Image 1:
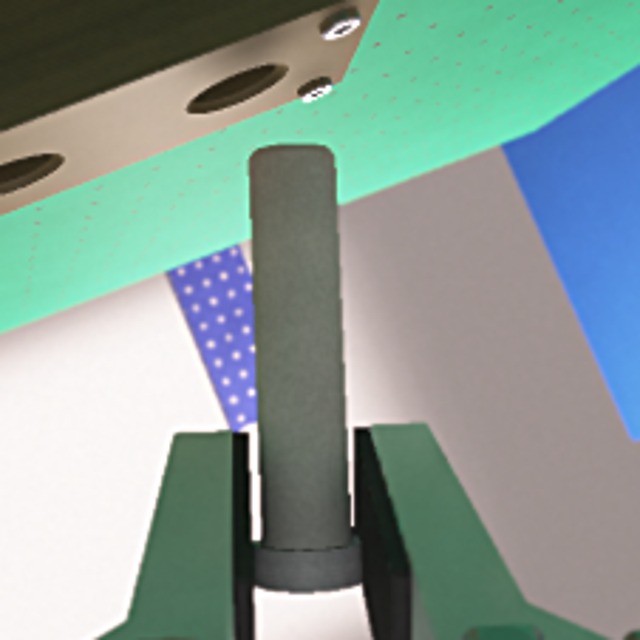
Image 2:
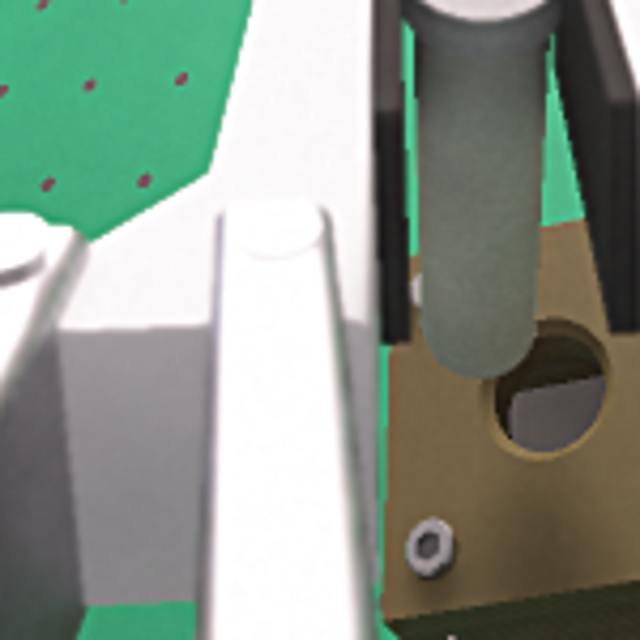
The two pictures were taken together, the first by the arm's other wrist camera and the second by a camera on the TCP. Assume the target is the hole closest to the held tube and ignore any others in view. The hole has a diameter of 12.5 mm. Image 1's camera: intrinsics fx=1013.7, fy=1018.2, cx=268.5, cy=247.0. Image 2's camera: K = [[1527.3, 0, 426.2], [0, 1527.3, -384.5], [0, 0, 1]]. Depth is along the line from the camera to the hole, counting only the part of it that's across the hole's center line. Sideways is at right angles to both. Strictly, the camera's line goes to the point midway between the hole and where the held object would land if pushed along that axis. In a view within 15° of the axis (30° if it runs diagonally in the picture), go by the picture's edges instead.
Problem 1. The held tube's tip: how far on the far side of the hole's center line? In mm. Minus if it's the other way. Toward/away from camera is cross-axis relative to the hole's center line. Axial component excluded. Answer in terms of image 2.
3

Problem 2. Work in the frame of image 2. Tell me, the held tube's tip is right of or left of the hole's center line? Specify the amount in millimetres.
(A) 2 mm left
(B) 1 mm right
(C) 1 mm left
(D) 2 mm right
A

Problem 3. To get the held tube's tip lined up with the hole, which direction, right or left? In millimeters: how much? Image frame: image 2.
Right, 2 mm

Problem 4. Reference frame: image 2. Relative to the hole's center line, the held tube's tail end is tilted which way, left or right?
Right

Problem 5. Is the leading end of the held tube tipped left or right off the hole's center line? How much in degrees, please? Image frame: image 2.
Left, 18°
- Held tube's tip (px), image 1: [291, 151]
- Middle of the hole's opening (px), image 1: [237, 89]
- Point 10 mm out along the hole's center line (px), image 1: [266, 157]
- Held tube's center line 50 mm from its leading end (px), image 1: [306, 530]
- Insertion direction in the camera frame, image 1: [-0.39, -0.92, 0.10]
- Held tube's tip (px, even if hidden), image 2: [478, 328]
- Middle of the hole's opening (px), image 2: [545, 386]
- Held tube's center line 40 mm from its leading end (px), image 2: [481, 80]
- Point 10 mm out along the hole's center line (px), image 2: [514, 339]
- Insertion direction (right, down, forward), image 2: [0.37, 0.76, 0.54]
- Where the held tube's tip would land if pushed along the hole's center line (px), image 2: [511, 376]
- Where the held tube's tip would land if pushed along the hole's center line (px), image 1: [262, 83]

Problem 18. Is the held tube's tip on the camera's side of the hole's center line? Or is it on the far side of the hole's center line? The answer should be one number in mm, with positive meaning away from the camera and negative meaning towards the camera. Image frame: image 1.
2

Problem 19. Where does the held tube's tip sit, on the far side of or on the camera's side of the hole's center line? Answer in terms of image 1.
Far side
